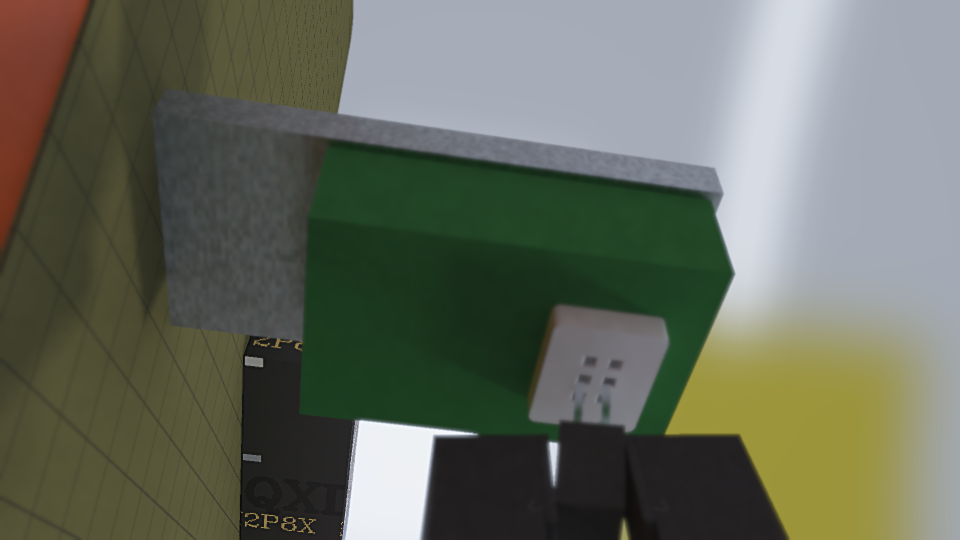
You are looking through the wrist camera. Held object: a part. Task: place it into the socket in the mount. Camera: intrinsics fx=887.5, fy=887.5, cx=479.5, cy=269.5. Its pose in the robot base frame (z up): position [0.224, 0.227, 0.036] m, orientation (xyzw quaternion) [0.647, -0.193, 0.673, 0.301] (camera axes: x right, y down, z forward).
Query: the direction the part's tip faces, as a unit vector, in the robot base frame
[0.99, -0.05, 0.12]
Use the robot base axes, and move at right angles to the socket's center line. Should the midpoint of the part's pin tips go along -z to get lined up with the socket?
No
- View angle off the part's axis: 45.5°
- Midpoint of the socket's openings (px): (596, 381)
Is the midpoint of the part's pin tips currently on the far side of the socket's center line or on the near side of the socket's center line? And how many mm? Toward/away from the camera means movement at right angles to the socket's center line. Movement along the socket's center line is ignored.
0.9 mm to the far side
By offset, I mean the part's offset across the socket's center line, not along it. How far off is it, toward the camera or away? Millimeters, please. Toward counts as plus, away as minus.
-0.9 mm
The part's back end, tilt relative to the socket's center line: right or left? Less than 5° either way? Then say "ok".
Left
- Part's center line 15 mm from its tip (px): (587, 493)
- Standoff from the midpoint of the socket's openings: 3.3 mm
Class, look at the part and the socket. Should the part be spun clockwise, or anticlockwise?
clockwise
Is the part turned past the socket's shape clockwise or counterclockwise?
counterclockwise
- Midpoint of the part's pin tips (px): (591, 404)
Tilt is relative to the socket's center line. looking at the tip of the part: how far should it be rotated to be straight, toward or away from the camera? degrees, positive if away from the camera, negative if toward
-3.0°
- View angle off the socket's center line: 46.7°
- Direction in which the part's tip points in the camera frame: [0.13, -0.60, 0.79]
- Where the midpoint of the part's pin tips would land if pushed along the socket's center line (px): (589, 386)
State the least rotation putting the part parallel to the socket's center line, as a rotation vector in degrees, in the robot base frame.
[0, 7, 1]
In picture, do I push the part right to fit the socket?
Yes
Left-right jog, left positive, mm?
-1.0 mm
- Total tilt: 6.9°
